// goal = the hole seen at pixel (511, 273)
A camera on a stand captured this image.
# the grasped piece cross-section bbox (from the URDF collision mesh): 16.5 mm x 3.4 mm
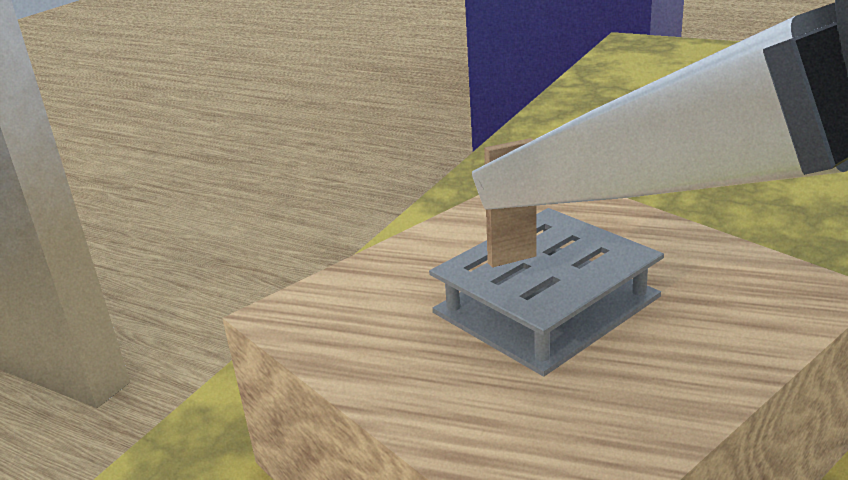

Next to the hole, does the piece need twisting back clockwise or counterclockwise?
counterclockwise

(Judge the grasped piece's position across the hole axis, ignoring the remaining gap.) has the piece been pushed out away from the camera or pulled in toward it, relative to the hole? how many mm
pulled in toward the camera, 8.8 mm

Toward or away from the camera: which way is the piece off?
Toward the camera

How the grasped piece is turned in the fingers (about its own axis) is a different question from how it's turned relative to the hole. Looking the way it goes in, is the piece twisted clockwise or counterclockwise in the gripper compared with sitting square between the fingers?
It's twisted clockwise in the gripper.

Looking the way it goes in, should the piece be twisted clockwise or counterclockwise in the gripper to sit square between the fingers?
It should be twisted counterclockwise in the gripper.

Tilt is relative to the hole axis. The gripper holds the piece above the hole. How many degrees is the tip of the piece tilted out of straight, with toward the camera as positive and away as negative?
+4°

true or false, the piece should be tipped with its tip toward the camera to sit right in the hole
false
